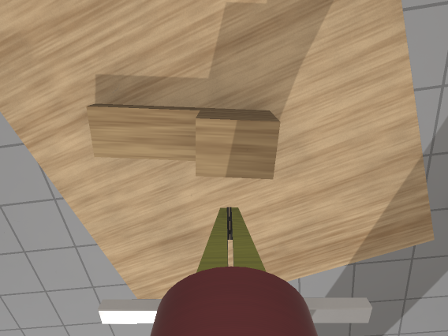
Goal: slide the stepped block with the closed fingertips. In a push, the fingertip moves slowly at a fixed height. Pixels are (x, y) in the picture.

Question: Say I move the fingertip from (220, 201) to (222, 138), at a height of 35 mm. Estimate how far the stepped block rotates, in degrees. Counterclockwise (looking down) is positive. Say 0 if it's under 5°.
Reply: 23
